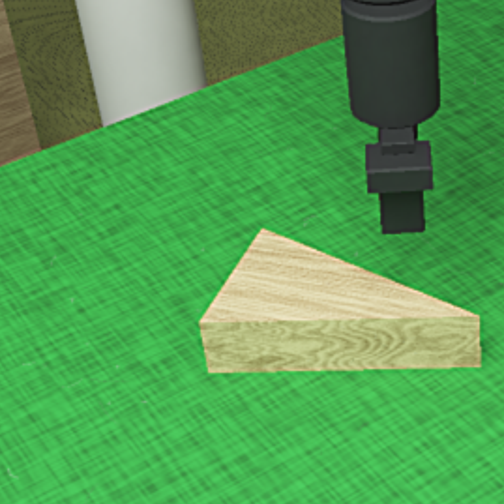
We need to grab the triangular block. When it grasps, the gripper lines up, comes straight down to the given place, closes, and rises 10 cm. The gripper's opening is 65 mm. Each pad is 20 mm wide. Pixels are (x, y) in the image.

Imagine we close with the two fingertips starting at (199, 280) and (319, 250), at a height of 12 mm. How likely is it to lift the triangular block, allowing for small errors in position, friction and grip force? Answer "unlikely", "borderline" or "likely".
borderline
